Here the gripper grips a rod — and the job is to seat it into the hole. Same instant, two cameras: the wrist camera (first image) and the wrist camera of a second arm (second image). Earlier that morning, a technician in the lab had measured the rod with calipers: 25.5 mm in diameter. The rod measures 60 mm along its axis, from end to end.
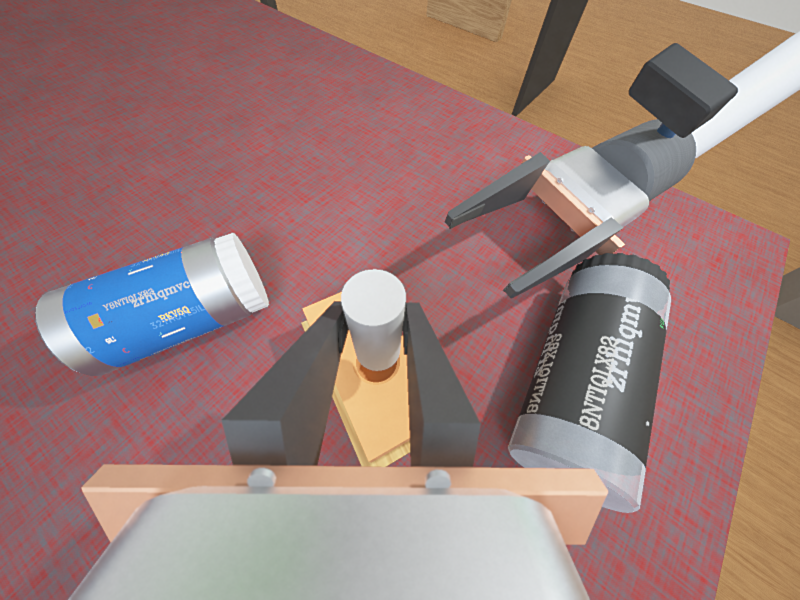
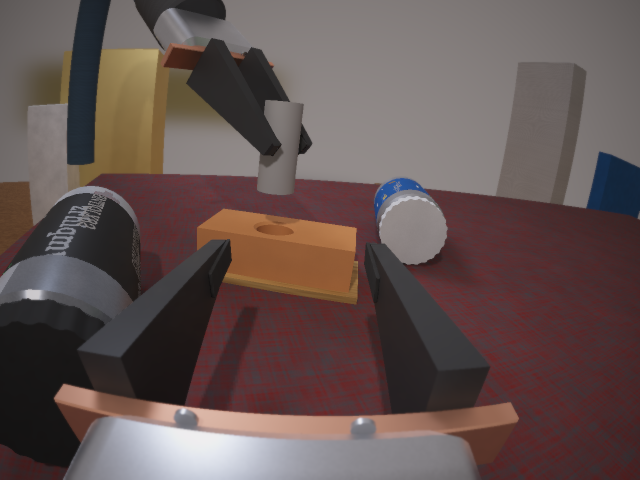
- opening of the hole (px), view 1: (376, 360)
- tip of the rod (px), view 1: (377, 348)
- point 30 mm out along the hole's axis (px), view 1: (374, 344)
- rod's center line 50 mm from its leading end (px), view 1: (374, 308)
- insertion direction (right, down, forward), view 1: [-0.03, 0.48, 0.88]
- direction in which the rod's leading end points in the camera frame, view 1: [-0.03, 0.48, 0.88]
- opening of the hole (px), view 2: (275, 227)
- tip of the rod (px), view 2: (275, 190)
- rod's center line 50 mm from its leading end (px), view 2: (282, 117)
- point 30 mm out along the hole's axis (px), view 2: (279, 186)
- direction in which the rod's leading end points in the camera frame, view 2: [-0.12, 0.94, 0.33]
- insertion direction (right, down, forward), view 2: [-0.12, 0.94, 0.33]
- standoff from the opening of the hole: 27.1 mm
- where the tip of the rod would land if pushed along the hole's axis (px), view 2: (272, 227)
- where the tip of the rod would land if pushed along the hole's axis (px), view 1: (378, 363)

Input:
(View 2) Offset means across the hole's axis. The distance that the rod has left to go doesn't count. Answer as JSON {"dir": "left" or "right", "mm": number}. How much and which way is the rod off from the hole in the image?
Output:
{"dir": "left", "mm": 2.3}

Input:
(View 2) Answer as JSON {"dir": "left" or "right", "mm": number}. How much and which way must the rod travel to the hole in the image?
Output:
{"dir": "right", "mm": 2.3}

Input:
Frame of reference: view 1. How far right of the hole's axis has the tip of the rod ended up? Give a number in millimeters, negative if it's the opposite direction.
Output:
1.5

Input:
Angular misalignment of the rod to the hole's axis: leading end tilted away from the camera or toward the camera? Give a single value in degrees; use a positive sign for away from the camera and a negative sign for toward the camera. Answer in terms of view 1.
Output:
0.0
